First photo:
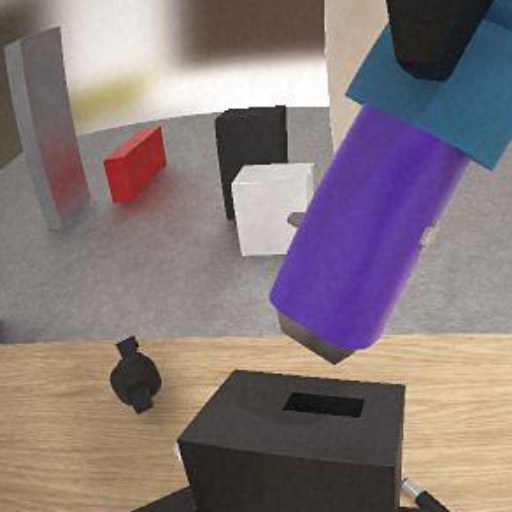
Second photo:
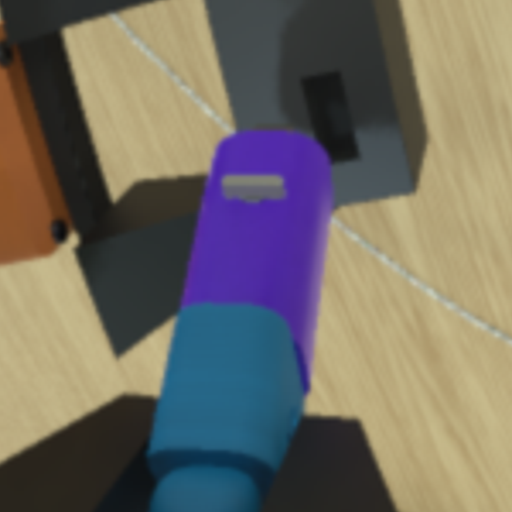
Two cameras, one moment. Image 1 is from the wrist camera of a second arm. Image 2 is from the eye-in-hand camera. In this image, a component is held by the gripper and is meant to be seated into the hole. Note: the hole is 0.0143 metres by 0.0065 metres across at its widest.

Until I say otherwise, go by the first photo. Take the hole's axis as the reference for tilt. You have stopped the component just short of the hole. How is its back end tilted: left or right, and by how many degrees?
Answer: Right, 21.5°

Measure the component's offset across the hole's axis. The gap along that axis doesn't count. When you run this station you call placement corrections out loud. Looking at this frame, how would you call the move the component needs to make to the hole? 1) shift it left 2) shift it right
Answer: 2

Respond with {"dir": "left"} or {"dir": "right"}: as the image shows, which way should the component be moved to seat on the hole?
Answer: {"dir": "right"}

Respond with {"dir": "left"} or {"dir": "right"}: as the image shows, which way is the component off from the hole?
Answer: {"dir": "left"}

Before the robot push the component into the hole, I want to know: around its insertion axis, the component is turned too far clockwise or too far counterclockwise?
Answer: Too far clockwise

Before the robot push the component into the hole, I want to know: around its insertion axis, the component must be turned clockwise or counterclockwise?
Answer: Counterclockwise

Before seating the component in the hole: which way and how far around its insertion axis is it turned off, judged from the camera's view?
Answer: clockwise 13.4°

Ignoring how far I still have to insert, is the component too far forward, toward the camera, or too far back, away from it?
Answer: It's too far forward.

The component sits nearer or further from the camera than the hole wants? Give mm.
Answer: Nearer, 4.7 mm.
